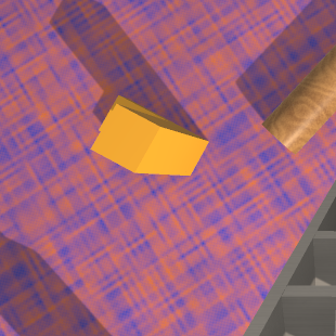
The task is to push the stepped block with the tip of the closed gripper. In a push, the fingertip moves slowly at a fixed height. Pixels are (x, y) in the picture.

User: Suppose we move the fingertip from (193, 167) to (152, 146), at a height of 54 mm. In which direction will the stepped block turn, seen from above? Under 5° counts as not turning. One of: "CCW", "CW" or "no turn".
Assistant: no turn
